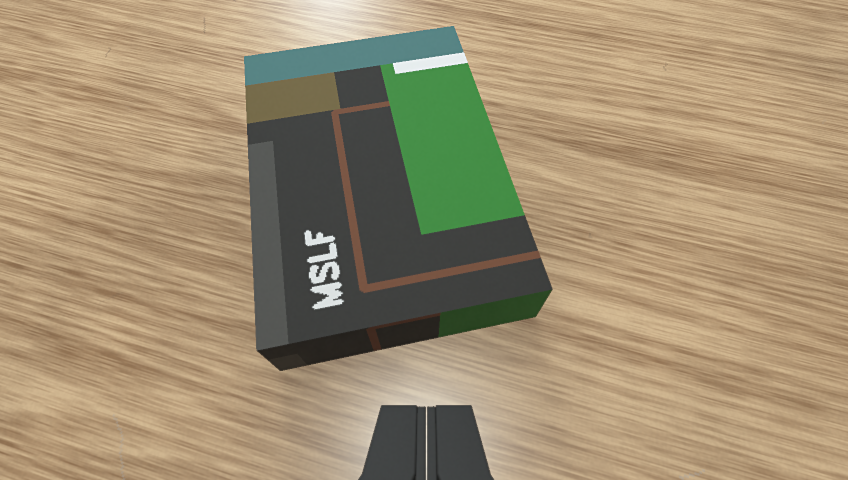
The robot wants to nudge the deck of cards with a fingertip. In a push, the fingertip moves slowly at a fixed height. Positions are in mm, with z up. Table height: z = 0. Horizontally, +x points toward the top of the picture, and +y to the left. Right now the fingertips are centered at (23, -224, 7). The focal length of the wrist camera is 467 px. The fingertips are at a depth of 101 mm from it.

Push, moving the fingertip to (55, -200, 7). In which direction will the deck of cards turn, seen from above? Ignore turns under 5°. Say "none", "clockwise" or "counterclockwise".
clockwise
